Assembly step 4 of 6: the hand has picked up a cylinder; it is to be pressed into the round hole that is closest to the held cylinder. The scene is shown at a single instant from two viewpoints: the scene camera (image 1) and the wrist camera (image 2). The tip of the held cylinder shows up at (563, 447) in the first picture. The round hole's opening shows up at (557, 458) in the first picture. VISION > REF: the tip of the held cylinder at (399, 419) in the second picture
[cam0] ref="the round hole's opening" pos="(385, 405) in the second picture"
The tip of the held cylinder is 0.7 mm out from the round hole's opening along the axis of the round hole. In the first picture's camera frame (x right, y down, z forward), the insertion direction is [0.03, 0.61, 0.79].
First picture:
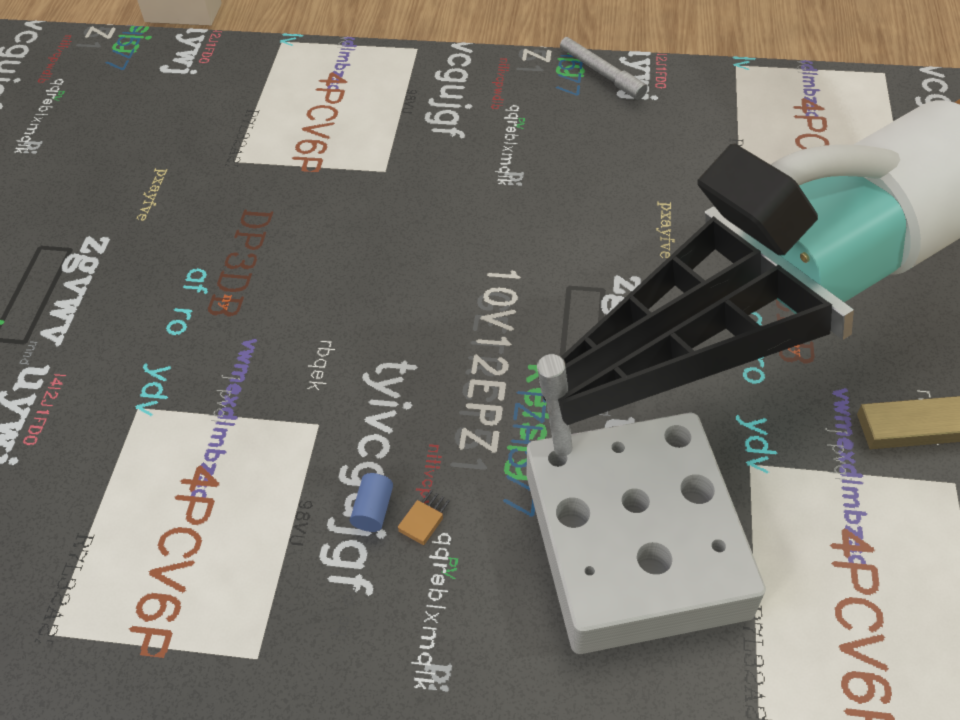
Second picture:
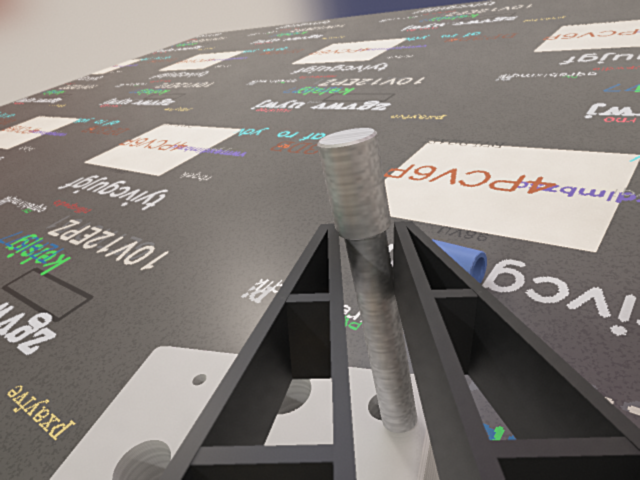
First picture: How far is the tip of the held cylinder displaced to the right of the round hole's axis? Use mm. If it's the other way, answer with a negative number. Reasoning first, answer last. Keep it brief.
Bottom at (563, 447), round hole at (557, 458)
Gap along the axis ≈ 0.7 mm
Pushed straight in, it lands at (563, 448)
Its miss has a component of 5.1 px right
Scale that way ≈ 2.08 px/mm
Offset = 5.1 / 2.08 = 2.5 mm
=> 2.5

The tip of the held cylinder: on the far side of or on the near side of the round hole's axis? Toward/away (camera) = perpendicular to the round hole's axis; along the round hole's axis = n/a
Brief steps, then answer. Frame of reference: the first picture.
The first picture: bottom at (563, 447), round hole at (557, 458)
The second picture: bottom at (399, 419), round hole at (385, 405)
Let g be the gap along the axis, d the offset away from the first picture's camera, and s the offset to the right in the first picture
s ≈ 2.4 mm
In the first picture it looks 5.3 mm out along the axis: 0.53 g + 0.85 d = 5.3
In the second picture it looks -3.8 mm out along the axis: 0.63 g - 0.49 d - 0.6 s = -3.8
Solving: g = 0.7 mm, d = 5.8 mm
=> Far side

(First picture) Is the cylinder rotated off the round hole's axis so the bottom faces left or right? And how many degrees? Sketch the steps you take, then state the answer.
Bottom at (563, 447)
50 mm back along its center line: (555, 394)
If it were straight, that would be at (567, 387)
The difference has a component of 11.5 px left
At about 2.26 px/mm, that's 11.5 / 2.26 = 5.1 mm
Its back end leans asin(5.1 / 50) = 6° that way, so its bottom points right
=> Right, 6°

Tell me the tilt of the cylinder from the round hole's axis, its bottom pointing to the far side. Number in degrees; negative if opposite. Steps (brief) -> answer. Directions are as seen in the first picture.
Bottom at (563, 447)
50 mm back along its center line: (555, 394)
If it were straight, that would be at (567, 387)
The difference has a component of 7.1 px to the near side
At about 1.83 px/mm, that's 7.1 / 1.83 = 3.9 mm
Its back end leans asin(3.9 / 50) = 4° that way, so its bottom points to the far side
=> 4
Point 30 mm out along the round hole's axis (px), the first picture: (559, 423)
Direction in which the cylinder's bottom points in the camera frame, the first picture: [0.14, 0.55, 0.82]
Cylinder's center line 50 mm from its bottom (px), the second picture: (367, 246)
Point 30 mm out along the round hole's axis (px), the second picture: (367, 321)
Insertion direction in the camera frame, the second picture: [0.20, 0.83, 0.51]
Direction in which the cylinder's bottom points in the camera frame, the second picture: [0.21, 0.89, 0.40]
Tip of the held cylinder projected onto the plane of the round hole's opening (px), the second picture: (400, 421)

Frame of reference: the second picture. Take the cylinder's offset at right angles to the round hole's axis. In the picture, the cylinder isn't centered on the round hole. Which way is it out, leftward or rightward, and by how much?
Rightward, 3.0 mm
